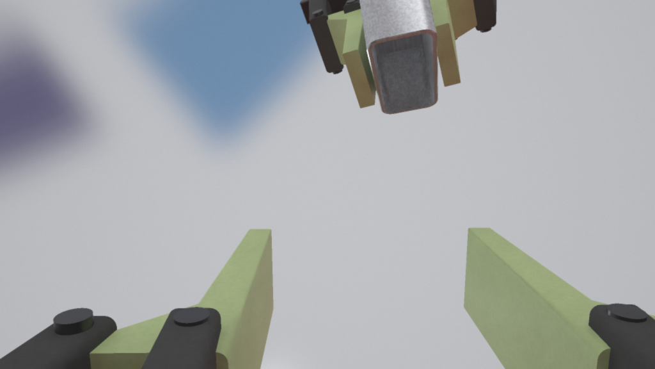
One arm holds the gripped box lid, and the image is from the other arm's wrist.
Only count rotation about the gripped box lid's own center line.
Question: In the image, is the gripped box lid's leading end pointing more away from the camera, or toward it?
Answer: Toward
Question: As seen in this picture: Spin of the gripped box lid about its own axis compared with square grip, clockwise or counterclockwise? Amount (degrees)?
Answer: Clockwise, 7°
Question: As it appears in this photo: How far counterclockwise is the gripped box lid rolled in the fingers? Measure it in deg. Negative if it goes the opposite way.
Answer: -7
